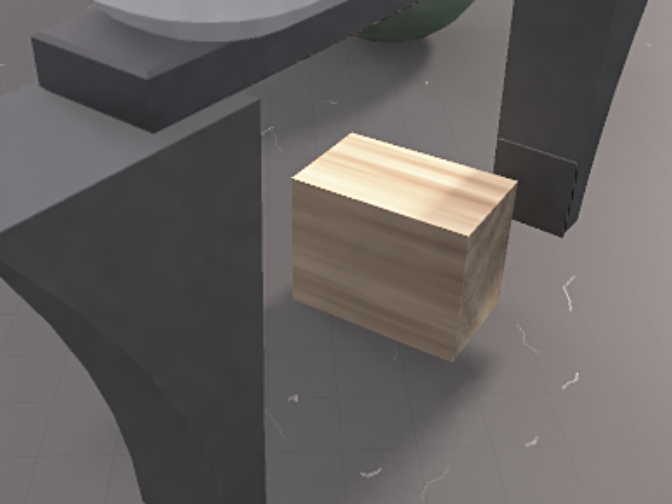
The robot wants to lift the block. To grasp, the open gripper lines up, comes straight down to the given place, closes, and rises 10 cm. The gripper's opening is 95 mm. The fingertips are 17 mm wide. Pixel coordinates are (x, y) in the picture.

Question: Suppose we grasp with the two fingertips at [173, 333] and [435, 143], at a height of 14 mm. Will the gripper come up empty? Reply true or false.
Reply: false
